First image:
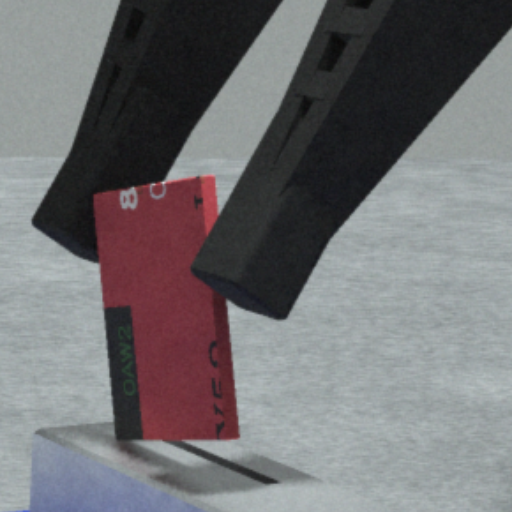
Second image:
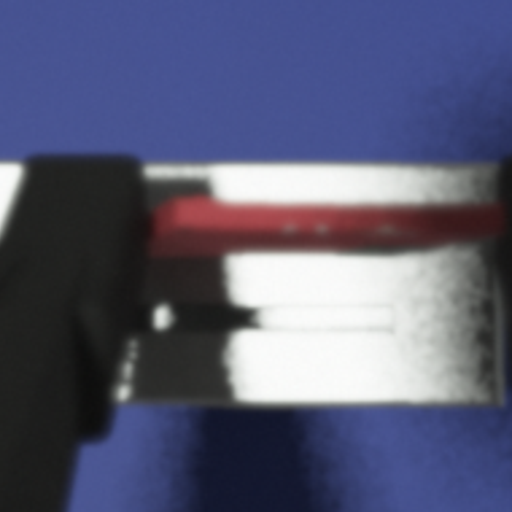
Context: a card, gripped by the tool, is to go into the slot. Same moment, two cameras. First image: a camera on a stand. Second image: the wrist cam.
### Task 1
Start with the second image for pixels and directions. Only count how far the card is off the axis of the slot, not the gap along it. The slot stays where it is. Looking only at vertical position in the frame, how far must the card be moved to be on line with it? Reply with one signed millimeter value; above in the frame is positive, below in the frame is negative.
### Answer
-6.2 mm
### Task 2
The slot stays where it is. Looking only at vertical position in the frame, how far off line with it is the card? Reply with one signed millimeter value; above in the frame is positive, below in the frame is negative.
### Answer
+6.2 mm
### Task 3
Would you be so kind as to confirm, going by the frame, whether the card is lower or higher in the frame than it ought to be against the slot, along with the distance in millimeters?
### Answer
Higher, 6.2 mm
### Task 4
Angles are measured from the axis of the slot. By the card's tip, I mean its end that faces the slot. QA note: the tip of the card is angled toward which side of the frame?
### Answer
Left
